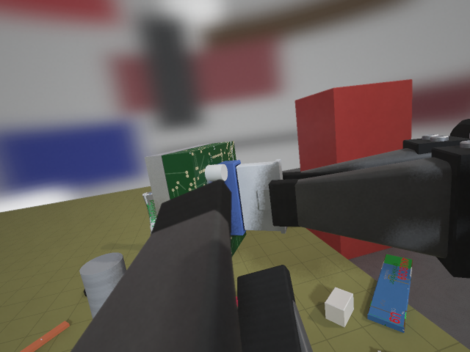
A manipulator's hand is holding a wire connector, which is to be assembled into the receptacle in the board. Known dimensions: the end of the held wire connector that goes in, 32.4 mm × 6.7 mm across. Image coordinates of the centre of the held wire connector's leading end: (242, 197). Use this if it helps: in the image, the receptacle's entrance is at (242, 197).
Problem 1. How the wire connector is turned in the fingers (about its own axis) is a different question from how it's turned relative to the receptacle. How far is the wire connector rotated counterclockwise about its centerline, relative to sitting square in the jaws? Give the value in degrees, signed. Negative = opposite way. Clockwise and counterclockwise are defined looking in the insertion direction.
0
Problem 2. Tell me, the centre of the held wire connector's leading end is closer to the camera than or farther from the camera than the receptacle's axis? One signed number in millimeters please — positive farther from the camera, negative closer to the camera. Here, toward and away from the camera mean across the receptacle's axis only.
0.0
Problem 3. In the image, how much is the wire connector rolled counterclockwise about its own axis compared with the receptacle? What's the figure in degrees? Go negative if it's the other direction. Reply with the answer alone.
0
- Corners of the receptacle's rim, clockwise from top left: (235, 165), (240, 163), (248, 225), (244, 231)
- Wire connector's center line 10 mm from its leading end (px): (262, 196)
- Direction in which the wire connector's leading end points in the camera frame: [-0.93, 0.05, 0.36]
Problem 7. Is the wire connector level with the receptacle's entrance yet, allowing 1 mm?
Yes
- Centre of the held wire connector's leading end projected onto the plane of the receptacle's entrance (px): (242, 197)
